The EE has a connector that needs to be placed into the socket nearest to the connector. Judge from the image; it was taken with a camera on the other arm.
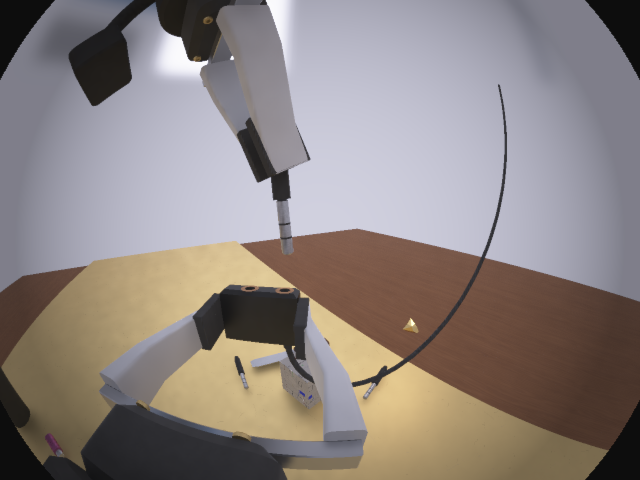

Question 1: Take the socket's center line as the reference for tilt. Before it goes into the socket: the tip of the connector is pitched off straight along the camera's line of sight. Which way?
Away from the lens
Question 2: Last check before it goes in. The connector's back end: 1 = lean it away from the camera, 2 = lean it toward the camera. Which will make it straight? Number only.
1
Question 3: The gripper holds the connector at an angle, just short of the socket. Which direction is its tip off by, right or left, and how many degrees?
Right, 6 degrees
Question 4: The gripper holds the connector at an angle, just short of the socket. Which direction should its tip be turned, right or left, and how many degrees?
Left, 6 degrees
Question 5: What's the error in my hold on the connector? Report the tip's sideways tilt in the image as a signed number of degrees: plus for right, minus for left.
6°
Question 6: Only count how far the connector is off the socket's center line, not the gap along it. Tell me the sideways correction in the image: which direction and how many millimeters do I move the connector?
Left, 3 mm
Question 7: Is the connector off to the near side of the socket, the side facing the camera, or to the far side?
near
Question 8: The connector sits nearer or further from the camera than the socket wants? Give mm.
Nearer, 5 mm.
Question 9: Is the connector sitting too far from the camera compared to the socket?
No
